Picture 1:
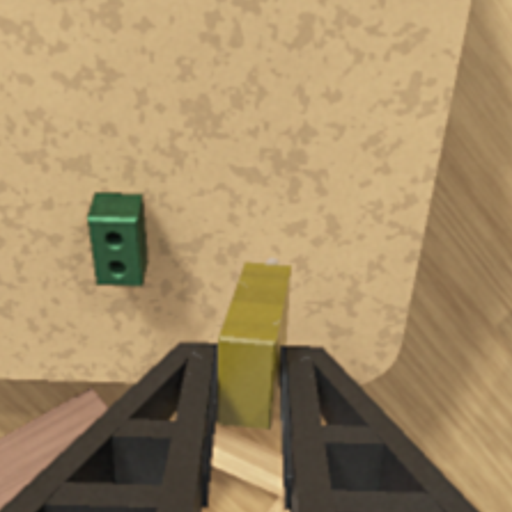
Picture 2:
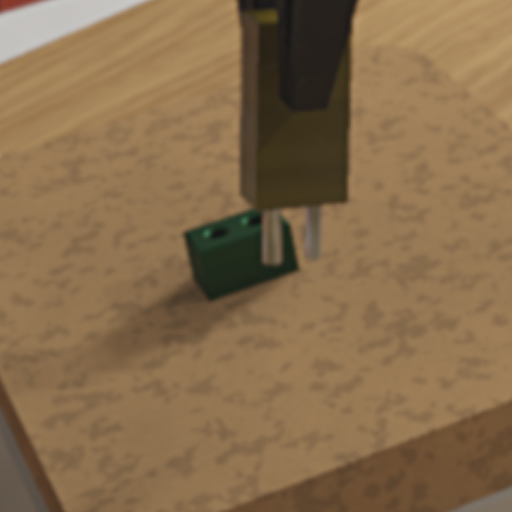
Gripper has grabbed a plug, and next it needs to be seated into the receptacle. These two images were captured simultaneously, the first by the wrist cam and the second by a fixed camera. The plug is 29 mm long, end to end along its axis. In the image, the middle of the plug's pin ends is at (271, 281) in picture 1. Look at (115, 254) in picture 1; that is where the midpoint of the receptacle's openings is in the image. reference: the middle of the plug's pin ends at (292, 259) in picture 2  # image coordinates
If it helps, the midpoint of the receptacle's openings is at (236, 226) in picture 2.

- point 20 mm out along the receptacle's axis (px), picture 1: (92, 345)
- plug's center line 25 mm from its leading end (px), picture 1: (249, 366)
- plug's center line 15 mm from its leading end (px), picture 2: (294, 135)
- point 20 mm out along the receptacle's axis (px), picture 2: (205, 85)
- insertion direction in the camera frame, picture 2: [0.13, 0.89, 0.43]
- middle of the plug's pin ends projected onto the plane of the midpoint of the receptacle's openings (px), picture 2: (301, 302)
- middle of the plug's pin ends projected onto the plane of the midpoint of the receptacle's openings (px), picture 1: (271, 257)

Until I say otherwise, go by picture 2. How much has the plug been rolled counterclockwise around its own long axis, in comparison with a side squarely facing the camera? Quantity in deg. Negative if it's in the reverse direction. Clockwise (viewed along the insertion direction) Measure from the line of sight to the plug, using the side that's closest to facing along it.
20

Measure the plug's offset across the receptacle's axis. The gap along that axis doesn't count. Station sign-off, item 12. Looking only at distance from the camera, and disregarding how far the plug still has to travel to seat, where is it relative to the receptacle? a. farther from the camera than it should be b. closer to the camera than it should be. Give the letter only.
b

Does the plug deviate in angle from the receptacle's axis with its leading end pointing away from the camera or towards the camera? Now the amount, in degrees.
towards, 9°

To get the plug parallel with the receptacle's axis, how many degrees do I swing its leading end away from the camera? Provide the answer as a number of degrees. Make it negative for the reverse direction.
9

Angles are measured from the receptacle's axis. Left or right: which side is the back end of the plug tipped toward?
Right

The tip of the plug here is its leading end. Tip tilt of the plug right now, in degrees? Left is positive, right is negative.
+12°

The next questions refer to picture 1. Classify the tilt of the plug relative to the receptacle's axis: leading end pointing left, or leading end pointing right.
right

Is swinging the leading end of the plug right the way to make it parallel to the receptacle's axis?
no
